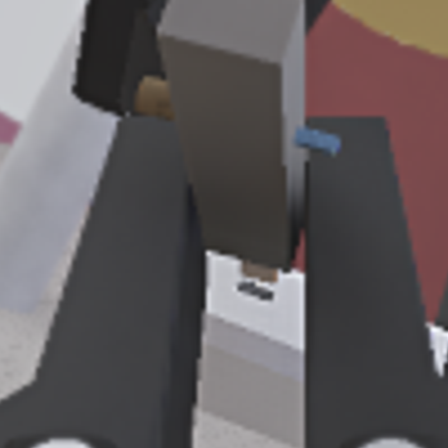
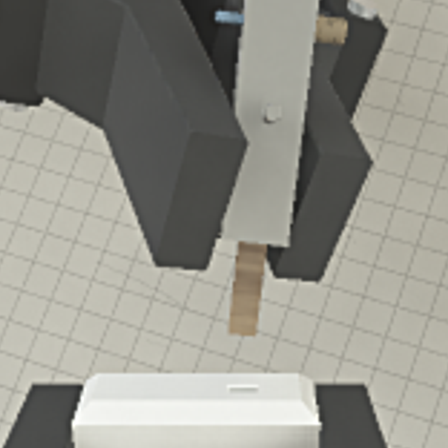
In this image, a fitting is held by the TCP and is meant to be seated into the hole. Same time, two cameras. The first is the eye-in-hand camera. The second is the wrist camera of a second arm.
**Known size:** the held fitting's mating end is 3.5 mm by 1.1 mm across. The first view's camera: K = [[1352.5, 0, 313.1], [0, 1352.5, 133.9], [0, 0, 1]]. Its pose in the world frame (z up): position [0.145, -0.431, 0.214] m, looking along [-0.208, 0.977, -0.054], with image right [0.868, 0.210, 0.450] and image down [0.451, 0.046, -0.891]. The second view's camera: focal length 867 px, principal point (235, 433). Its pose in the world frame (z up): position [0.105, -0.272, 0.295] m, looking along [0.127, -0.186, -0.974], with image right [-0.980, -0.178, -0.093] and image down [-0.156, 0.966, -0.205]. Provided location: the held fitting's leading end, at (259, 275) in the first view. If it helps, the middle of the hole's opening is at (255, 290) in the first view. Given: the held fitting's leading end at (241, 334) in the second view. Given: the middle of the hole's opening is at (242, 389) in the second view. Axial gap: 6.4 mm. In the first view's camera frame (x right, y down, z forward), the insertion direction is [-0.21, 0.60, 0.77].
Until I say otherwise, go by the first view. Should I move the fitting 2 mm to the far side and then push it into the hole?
Not yet. Swing the fitting's tail end 7.6° right and 16.4° to the far side, pivoting on its leading end. Roll it 3.6° clockwise, as seen from its tail end. Then make that move, and slide it straight in.

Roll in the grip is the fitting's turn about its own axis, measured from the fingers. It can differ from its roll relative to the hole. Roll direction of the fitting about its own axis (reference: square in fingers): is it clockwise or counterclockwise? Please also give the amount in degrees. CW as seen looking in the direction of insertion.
Can't tell exactly from this view: probably between 33.0° clockwise and 3.0° counterclockwise. I'd look again from closer, or from another side.

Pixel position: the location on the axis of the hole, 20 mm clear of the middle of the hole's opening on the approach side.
(293, 177)

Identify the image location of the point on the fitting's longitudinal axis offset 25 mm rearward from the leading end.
(249, 178)

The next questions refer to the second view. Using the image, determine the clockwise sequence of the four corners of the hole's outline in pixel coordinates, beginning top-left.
(227, 386), (257, 386), (257, 391), (227, 391)

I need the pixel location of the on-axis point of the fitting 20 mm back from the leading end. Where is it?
(261, 168)

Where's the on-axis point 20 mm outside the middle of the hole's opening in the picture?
(243, 233)

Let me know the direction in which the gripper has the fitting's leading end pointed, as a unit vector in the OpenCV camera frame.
[-0.12, 0.97, 0.23]

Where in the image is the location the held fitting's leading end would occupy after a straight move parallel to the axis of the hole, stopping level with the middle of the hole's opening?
(241, 380)

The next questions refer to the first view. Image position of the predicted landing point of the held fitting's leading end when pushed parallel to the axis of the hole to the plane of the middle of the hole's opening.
(248, 308)
